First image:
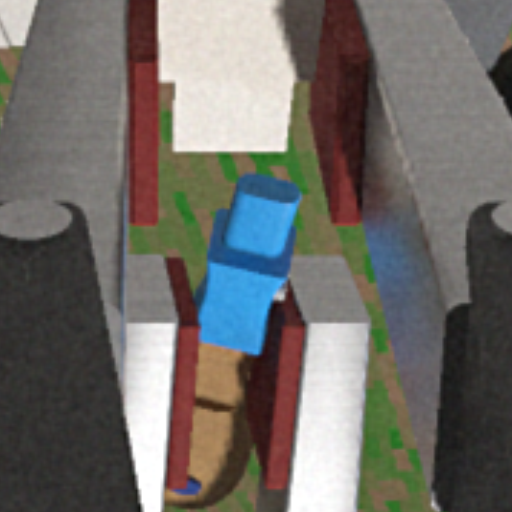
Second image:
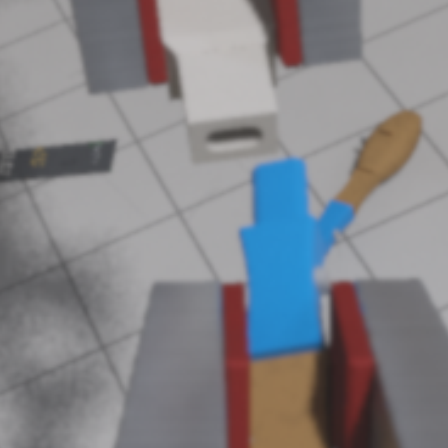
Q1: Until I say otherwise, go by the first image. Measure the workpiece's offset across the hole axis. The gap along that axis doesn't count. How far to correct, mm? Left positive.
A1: 4.2 mm

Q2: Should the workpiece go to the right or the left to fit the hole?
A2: It should go to the left.

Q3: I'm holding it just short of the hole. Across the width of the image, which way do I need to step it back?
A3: To the left.

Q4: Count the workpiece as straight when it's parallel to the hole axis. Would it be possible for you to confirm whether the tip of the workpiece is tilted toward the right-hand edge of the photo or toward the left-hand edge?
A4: It is tilted toward the right-hand edge.

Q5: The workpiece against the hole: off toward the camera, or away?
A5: toward the camera
